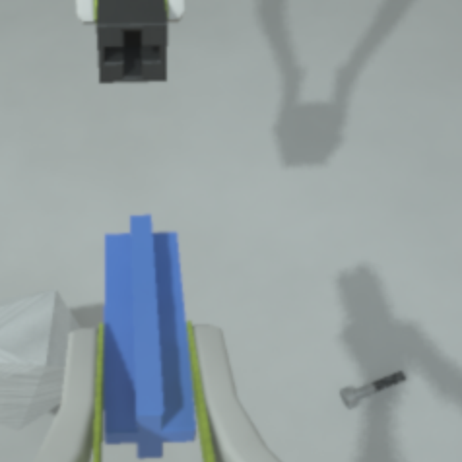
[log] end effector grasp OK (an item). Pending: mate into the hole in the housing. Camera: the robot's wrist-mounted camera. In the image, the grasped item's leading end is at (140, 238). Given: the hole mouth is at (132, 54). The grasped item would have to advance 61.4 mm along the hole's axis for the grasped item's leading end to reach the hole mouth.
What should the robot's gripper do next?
It's lined up and straight, so push it straight in.
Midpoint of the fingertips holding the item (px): (145, 336)
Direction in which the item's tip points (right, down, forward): [-0.02, -0.65, 0.76]
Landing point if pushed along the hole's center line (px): (132, 54)
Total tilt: 0.0 degrees
